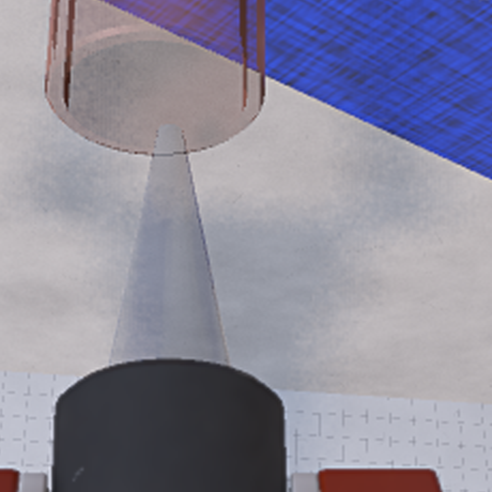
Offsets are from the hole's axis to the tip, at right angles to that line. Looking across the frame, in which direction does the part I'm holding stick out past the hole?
To the right.
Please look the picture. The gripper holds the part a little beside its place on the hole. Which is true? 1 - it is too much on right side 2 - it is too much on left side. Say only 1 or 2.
1
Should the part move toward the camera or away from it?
toward
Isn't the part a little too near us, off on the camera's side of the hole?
No
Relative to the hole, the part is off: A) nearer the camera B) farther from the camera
B
